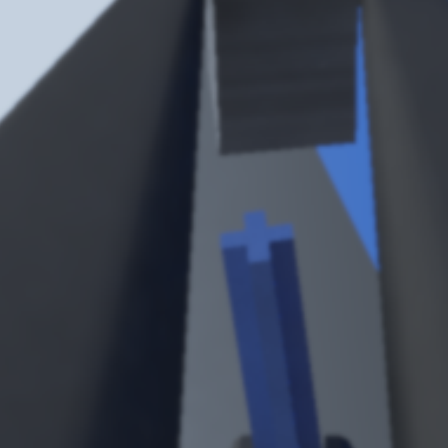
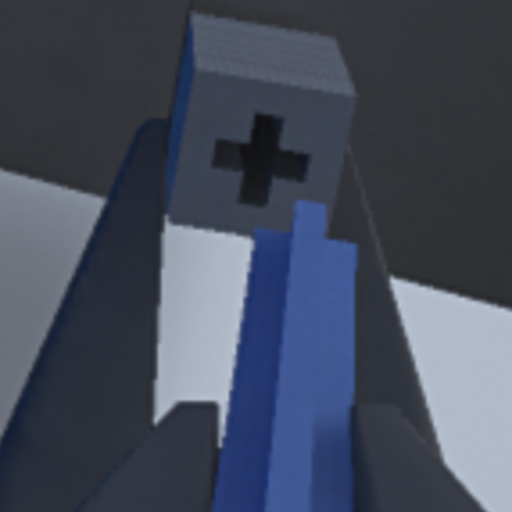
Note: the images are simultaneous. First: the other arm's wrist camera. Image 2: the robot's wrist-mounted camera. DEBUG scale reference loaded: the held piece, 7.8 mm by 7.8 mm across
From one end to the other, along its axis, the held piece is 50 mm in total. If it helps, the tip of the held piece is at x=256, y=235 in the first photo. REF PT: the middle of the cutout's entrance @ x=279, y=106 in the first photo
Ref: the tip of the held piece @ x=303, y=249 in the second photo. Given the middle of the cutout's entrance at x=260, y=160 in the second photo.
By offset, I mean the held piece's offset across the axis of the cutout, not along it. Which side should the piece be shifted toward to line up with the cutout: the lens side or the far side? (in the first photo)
the far side

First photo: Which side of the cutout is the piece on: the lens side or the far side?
the lens side

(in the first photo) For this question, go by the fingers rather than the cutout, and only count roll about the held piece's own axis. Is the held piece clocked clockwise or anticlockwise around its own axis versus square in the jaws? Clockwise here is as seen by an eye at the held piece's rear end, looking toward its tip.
clockwise

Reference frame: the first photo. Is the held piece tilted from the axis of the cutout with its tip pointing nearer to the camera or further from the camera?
further

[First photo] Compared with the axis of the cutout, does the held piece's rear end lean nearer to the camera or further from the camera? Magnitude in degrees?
nearer, 2.7 degrees

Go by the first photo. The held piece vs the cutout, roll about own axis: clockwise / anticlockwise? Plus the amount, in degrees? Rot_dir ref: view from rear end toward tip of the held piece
anticlockwise, 1.7 degrees

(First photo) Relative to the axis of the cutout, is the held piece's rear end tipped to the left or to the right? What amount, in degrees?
right, 5.3 degrees

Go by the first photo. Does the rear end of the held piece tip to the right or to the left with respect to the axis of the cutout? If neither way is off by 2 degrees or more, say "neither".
right

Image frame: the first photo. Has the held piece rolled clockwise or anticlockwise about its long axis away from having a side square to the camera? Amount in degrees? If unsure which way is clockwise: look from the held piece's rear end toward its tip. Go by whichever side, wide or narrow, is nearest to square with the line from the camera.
anticlockwise, 1.4 degrees
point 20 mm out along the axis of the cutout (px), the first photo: x=282, y=250
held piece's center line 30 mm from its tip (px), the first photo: x=286, y=437
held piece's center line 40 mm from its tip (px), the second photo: x=282, y=490
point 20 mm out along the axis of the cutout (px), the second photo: x=273, y=234
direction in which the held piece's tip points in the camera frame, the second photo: [0.08, -0.35, 0.93]
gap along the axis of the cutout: 15.3 mm
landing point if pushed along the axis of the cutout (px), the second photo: x=291, y=192
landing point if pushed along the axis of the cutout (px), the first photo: x=253, y=122

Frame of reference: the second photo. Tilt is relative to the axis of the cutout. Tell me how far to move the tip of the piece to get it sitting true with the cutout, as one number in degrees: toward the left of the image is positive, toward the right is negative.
5.8°
